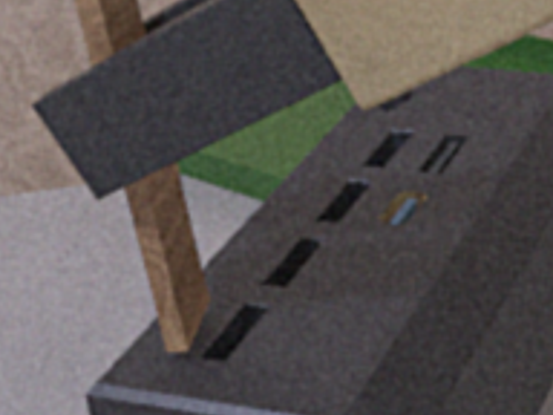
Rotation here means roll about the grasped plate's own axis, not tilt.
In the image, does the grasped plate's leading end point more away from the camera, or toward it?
away

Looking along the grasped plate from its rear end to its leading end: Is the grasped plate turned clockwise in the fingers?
no
